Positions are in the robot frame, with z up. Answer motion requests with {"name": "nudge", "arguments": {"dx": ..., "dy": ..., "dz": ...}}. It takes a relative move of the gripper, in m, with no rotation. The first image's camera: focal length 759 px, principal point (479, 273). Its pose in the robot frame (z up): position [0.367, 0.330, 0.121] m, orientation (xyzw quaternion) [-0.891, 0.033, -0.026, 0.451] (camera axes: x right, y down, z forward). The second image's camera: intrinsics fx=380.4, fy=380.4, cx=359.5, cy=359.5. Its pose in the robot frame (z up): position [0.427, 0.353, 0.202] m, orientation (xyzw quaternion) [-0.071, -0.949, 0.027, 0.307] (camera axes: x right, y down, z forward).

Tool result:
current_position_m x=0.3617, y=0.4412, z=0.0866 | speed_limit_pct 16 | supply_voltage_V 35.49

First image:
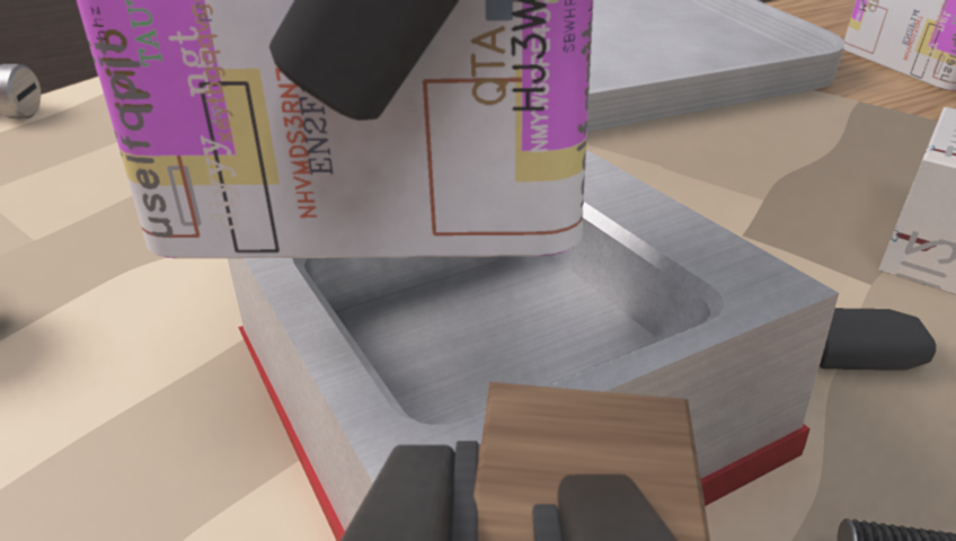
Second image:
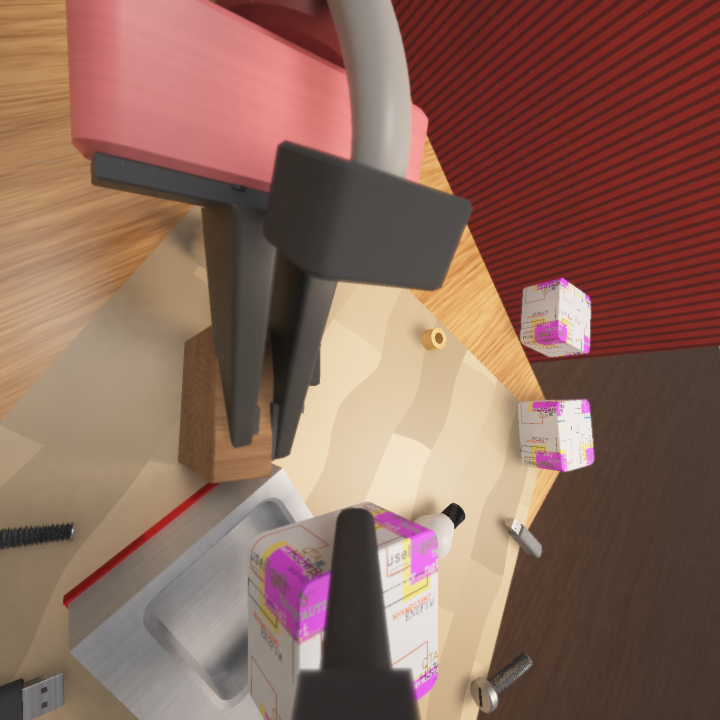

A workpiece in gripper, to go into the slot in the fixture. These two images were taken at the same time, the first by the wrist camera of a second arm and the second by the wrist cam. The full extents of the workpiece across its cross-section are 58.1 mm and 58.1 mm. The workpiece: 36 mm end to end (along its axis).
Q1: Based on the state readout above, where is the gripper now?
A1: x=0.3617, y=0.4412, z=0.0866

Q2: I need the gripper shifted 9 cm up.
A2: {"name": "nudge", "arguments": {"dx": 0.0000, "dy": 0.0000, "dz": 0.0900}}

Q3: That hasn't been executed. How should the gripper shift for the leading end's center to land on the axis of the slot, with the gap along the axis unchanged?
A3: {"name": "nudge", "arguments": {"dx": 0.0178, "dy": 0.0074, "dz": 0.0001}}

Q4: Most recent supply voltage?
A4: 35.49 V
